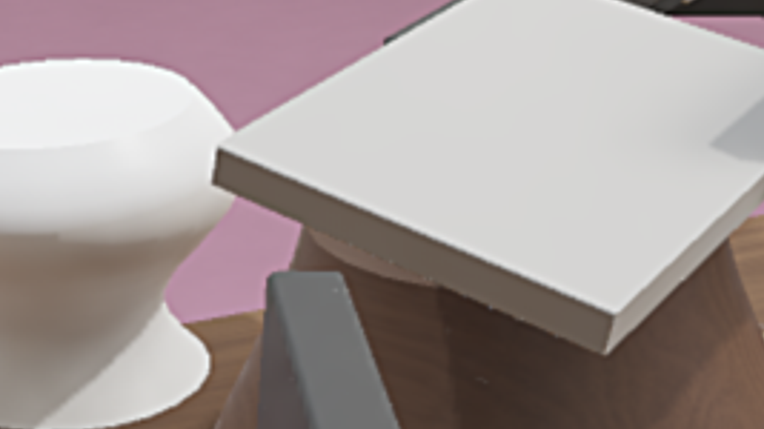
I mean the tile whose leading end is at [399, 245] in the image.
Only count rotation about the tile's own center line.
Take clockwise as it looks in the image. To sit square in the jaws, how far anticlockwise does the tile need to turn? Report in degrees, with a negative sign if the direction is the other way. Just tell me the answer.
19
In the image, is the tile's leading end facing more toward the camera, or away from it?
Toward
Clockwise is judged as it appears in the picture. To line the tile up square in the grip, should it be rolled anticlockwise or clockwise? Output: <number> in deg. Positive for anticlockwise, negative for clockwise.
19
